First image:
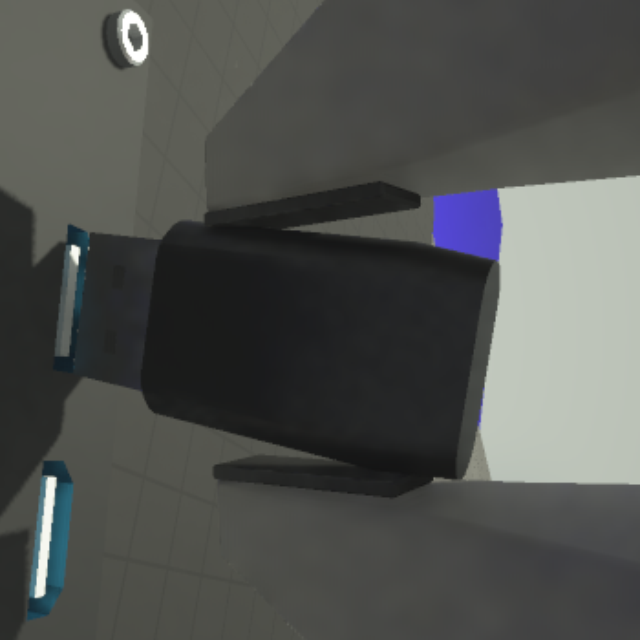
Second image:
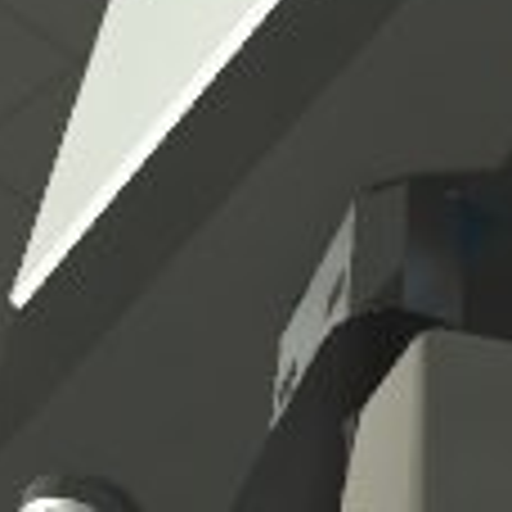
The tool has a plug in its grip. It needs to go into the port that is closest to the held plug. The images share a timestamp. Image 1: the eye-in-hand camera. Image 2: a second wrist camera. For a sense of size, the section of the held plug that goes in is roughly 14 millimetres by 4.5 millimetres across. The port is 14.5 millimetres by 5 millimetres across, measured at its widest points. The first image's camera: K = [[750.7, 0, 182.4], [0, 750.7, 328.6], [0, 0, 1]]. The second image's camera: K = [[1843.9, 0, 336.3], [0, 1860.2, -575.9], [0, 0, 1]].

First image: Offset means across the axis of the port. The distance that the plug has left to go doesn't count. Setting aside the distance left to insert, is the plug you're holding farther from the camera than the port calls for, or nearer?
Farther

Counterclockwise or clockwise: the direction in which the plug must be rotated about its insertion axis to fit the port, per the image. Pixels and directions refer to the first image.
clockwise

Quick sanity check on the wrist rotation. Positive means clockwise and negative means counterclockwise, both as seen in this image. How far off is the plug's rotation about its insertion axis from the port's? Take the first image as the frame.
-9°

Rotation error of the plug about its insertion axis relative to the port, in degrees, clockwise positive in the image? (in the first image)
-9

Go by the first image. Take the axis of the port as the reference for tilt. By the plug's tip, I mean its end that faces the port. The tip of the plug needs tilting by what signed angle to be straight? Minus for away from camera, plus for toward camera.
+2°

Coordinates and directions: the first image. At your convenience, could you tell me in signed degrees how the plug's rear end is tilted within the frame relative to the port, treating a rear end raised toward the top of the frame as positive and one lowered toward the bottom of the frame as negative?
-9°

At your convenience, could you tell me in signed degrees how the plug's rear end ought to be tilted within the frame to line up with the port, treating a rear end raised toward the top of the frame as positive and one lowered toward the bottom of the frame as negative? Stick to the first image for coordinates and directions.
+9°

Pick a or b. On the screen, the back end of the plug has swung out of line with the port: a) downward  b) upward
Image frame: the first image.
a
